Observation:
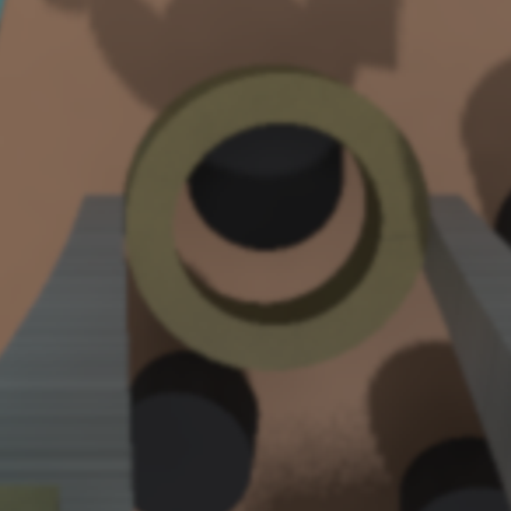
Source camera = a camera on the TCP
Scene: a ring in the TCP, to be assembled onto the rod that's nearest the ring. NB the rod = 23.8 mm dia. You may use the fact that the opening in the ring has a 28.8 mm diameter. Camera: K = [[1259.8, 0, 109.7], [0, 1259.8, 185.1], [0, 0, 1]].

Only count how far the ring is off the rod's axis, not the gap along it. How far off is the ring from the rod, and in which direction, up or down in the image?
3.0 mm down

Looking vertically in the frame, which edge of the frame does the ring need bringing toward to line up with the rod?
The top edge

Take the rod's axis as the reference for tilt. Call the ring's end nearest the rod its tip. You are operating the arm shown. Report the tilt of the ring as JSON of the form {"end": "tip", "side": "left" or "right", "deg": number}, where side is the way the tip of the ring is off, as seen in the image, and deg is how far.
{"end": "tip", "side": "left", "deg": 12}

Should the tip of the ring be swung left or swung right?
It should be swung right.
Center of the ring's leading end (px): (266, 207)
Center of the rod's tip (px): (264, 176)
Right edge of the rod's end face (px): (344, 179)
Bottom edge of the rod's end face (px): (261, 251)
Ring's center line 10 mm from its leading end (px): (277, 223)
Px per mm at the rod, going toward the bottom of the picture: 6.5
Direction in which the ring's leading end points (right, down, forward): [-0.03, -0.21, 0.98]
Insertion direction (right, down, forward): [0.18, -0.25, 0.95]
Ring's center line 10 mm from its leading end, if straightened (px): (262, 226)
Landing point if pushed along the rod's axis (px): (268, 195)
